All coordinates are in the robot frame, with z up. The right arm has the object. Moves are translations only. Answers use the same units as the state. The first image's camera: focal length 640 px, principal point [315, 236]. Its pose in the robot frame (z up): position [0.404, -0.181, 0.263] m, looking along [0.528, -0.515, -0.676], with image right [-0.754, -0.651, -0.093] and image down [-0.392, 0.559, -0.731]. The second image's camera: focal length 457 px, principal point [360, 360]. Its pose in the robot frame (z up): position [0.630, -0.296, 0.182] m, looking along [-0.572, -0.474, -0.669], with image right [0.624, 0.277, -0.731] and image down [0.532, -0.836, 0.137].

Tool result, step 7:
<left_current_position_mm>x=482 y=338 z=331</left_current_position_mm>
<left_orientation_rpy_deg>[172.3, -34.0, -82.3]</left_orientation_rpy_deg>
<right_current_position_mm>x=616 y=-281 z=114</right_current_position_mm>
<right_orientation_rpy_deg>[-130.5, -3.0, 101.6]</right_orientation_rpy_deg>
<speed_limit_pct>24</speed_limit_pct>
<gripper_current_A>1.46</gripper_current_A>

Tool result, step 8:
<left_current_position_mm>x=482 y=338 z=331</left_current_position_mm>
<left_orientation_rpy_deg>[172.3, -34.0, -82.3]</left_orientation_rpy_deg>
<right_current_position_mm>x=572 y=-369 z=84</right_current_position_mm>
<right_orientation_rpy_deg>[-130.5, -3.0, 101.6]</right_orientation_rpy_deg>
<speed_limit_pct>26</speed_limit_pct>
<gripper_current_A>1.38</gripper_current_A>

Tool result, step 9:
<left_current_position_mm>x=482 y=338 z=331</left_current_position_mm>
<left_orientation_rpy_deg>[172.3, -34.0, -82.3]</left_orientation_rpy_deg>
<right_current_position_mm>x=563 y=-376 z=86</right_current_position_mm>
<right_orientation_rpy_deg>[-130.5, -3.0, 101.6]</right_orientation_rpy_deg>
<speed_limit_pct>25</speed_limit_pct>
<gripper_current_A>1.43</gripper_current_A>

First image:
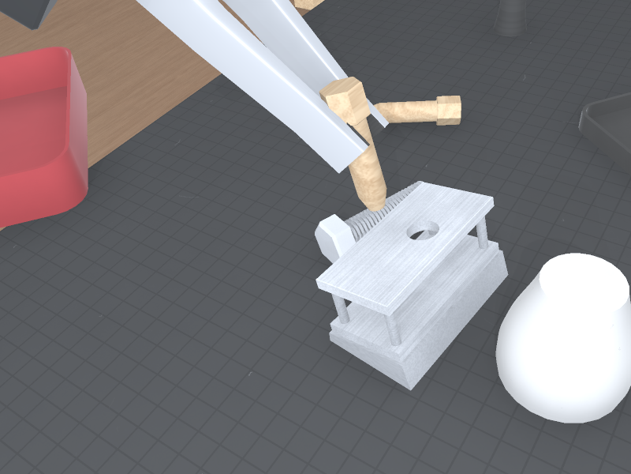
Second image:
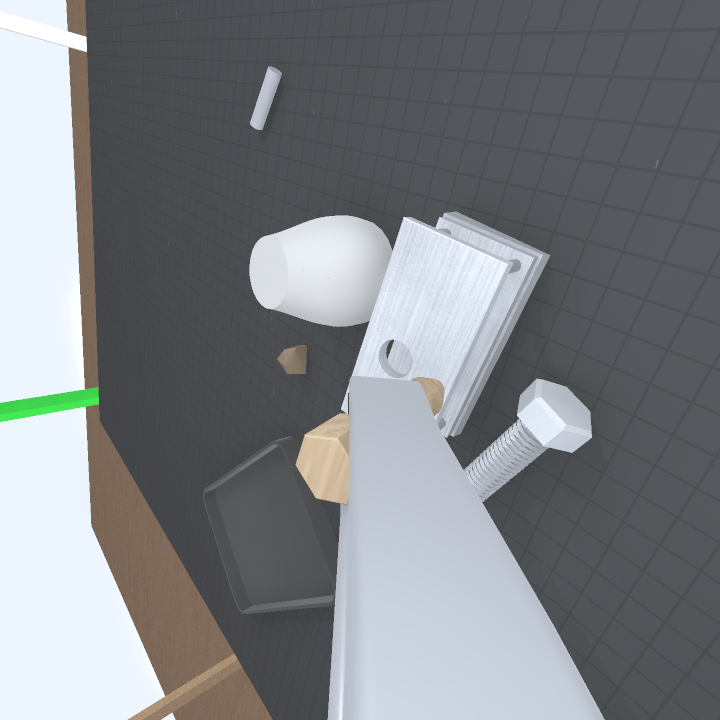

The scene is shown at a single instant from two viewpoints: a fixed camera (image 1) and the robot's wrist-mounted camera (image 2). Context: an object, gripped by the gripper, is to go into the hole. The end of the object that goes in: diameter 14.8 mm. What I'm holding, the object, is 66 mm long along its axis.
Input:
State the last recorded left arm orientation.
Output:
[172.3, -34.0, -82.3]

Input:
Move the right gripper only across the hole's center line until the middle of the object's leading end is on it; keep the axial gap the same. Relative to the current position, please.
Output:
x=-23 y=-4 z=5

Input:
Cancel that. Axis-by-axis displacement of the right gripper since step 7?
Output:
x=-53 y=-95 z=-28

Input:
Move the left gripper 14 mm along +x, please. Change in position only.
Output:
x=14 y=0 z=0
